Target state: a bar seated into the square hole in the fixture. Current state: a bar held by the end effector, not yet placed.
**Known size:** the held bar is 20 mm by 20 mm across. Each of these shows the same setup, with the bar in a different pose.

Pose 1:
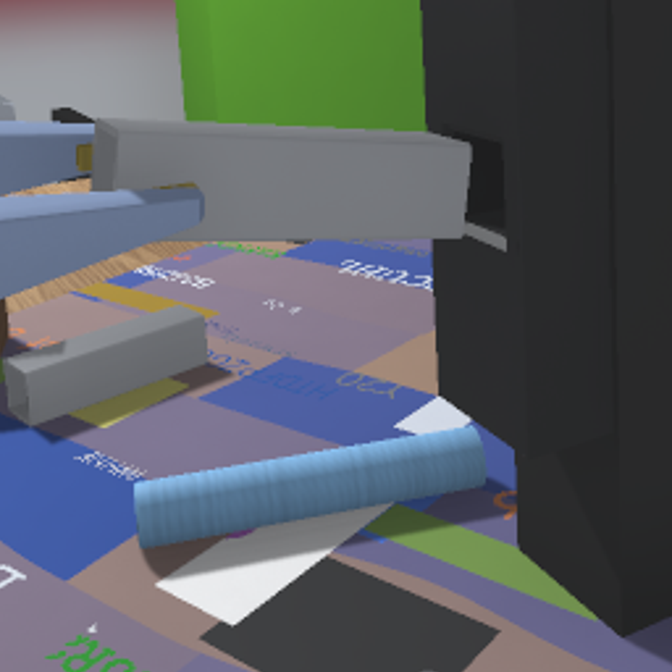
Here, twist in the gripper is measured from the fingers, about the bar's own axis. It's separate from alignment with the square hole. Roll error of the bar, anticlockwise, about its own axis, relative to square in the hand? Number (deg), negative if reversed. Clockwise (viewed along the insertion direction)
13
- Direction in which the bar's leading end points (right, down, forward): [0.89, 0.05, 0.46]
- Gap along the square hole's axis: 8.5 mm

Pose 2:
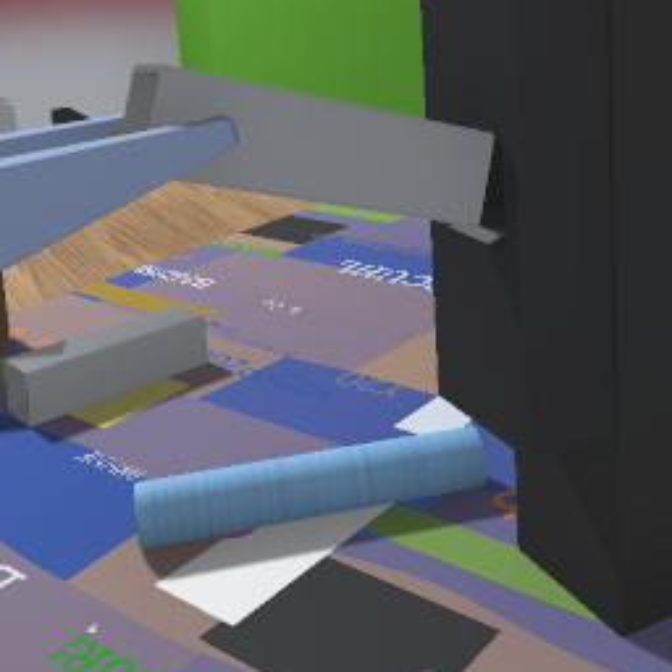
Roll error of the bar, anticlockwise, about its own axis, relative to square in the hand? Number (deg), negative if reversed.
2
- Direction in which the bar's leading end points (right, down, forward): [0.86, 0.18, 0.47]
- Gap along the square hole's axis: 3.3 mm

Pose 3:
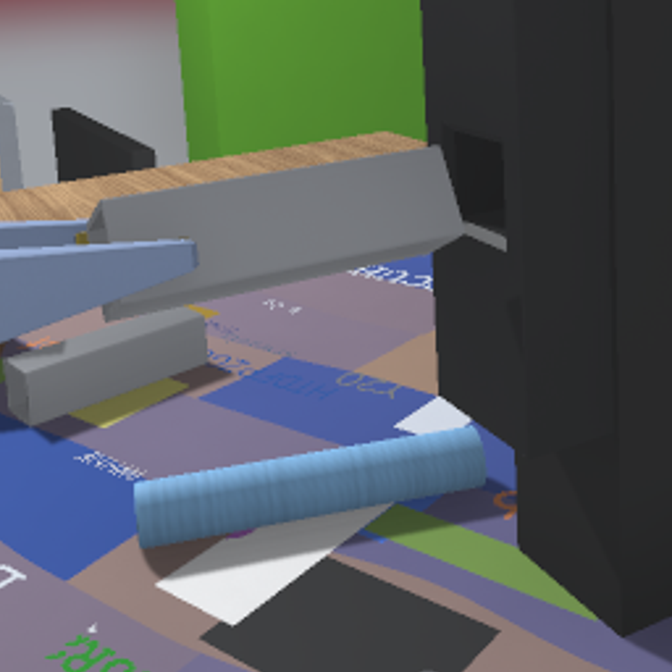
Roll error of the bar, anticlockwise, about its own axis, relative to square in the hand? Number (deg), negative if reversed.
22
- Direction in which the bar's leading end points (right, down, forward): [0.89, -0.12, 0.45]
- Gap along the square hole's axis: 8.0 mm
